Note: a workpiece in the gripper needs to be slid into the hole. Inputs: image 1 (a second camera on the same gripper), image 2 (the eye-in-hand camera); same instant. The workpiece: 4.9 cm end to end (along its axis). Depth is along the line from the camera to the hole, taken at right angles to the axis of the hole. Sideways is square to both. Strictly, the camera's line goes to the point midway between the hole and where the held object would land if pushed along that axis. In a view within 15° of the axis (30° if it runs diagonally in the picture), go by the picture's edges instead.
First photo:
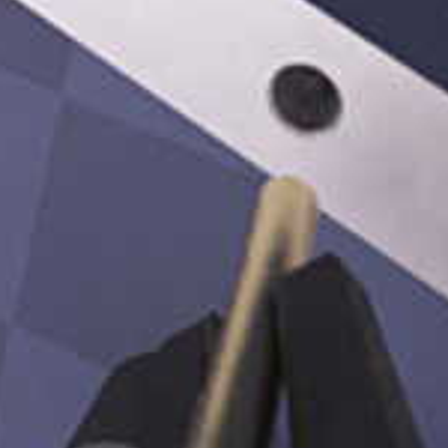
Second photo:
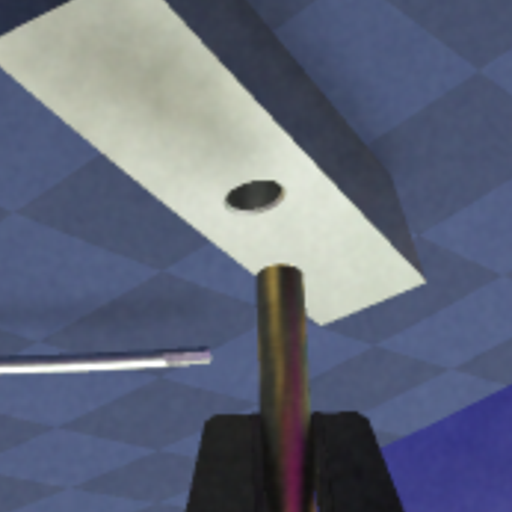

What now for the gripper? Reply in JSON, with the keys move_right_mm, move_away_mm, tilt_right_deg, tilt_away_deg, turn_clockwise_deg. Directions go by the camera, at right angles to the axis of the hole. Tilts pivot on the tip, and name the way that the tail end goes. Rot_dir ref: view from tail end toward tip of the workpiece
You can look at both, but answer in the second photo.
{"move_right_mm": -0.9, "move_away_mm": 4.1, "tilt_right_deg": 9, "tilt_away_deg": 2, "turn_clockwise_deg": 0}
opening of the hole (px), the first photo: (304, 100)
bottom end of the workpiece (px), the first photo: (288, 204)
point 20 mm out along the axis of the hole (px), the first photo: (256, 191)
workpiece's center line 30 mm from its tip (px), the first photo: (247, 373)
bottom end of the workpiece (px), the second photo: (279, 274)
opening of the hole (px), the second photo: (254, 198)
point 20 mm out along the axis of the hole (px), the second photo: (283, 318)
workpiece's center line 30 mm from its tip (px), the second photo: (288, 485)
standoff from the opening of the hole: 15 mm
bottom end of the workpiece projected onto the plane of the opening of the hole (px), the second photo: (257, 181)
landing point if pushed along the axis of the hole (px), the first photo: (323, 133)
